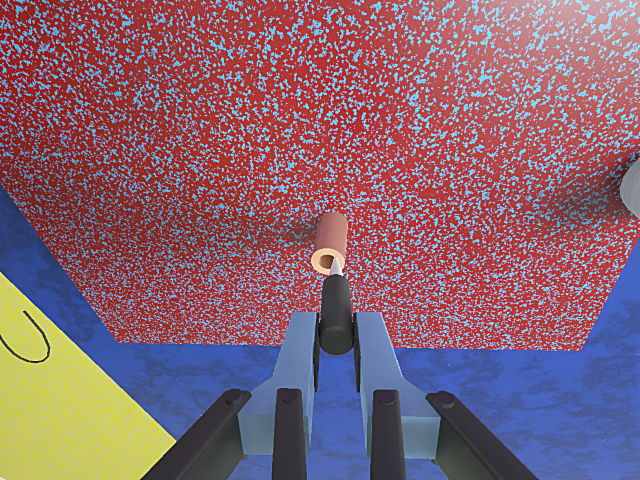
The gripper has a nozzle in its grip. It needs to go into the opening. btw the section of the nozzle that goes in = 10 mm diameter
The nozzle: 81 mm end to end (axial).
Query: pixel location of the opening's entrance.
x=327, y=261
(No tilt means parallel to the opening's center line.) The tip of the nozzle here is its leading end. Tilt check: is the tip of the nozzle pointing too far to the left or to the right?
left
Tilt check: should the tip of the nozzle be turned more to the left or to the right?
right
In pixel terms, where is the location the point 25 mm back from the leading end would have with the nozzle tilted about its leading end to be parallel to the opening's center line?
x=332, y=287
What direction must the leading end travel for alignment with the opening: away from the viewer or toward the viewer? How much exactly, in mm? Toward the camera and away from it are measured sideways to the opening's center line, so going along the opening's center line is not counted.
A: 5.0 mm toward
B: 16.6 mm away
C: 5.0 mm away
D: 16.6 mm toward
C
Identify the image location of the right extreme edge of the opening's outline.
x=337, y=263
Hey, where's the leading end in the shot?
x=335, y=258
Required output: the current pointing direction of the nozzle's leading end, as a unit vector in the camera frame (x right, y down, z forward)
[0.05, -0.36, 0.93]
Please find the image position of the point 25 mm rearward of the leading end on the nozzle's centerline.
x=335, y=276
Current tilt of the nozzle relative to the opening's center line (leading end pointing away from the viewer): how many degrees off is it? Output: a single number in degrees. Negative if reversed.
16
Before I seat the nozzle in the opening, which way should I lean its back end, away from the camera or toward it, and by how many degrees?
Away from the camera, by 16 degrees.
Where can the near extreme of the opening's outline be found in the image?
x=328, y=254
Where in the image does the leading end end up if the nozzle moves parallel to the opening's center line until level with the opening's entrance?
x=335, y=256
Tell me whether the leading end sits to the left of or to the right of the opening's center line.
right
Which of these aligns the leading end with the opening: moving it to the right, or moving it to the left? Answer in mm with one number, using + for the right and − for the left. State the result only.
-4.3
